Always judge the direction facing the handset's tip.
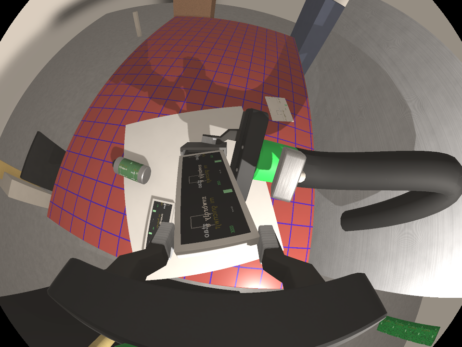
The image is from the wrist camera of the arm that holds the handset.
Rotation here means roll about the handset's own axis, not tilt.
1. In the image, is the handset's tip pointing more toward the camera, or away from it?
away
